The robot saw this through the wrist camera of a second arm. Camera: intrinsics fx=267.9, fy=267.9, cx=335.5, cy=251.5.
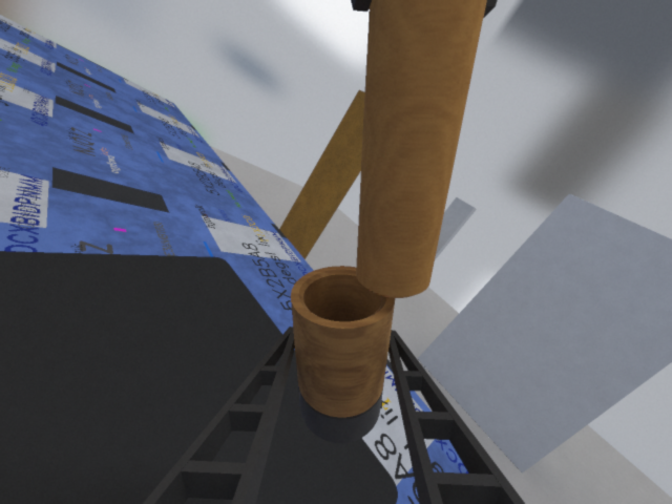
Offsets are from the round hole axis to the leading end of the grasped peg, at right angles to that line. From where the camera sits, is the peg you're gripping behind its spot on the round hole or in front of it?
Behind

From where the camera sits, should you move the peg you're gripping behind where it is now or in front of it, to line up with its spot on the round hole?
In front

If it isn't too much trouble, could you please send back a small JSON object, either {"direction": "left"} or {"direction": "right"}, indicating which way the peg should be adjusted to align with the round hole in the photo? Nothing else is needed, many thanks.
{"direction": "left"}
